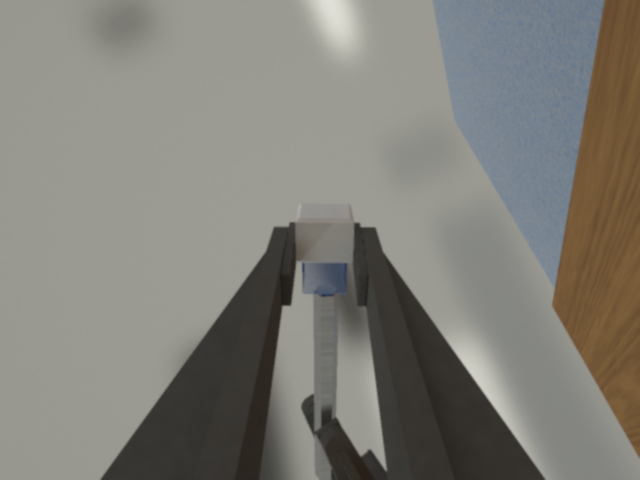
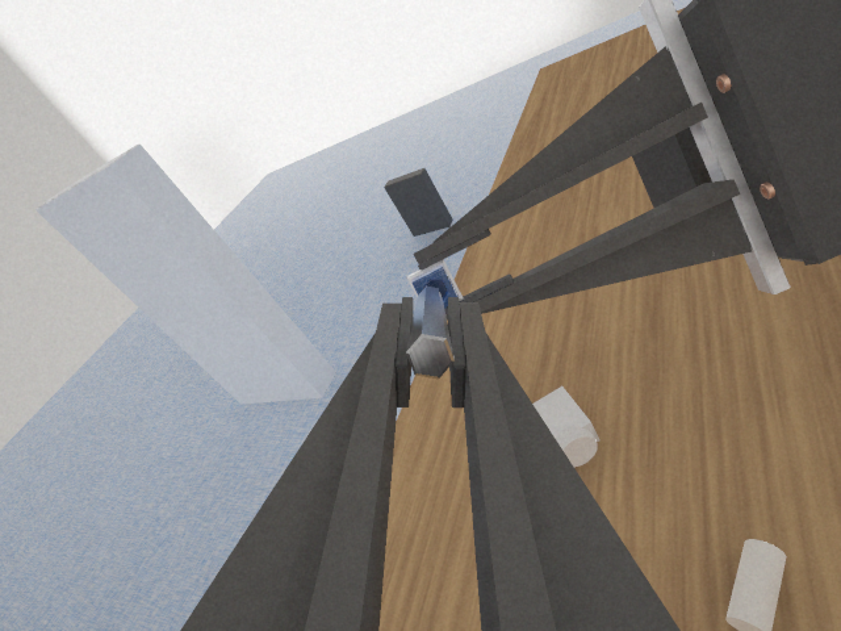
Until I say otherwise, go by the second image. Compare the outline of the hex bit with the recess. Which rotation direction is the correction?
Counterclockwise
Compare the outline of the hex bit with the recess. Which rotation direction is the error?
Clockwise
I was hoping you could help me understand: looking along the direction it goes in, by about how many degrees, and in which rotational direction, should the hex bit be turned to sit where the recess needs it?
7° counterclockwise
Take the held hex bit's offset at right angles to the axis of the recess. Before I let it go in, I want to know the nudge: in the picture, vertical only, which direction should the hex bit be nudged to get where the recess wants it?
Up
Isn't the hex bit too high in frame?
No
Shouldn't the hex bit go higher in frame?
Yes
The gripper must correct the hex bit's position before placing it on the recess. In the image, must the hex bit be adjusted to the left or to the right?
To the right
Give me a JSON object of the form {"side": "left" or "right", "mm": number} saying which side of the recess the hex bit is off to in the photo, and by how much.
{"side": "left", "mm": 1.7}
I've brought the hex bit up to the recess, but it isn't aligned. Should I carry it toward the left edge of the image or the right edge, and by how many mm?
The right edge, 1.7 mm
